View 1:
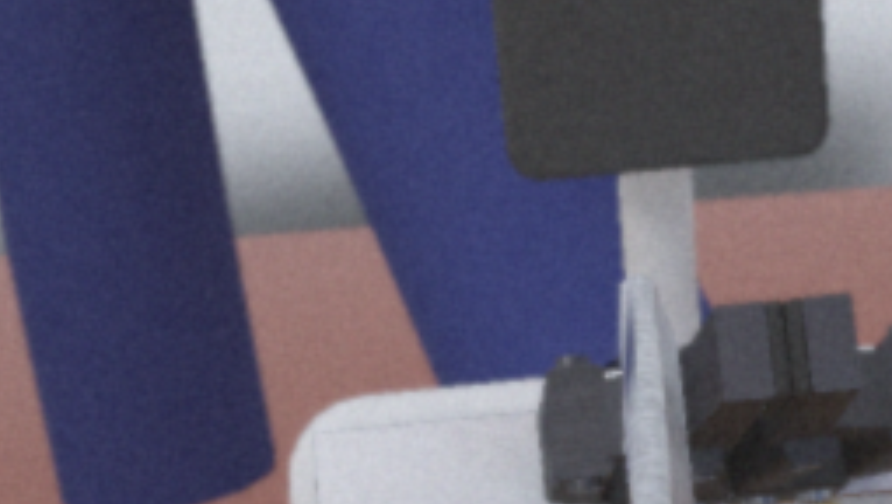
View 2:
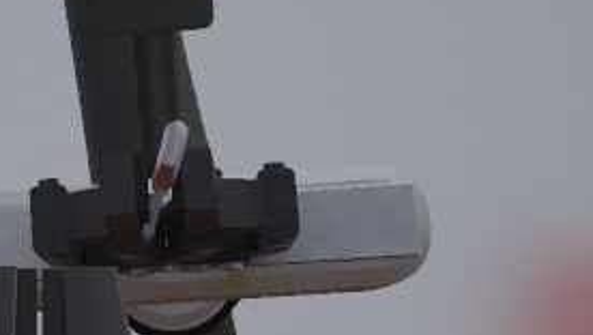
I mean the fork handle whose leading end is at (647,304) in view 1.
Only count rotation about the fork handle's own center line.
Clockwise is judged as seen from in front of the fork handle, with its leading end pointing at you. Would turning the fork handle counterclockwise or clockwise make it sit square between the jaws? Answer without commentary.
counterclockwise
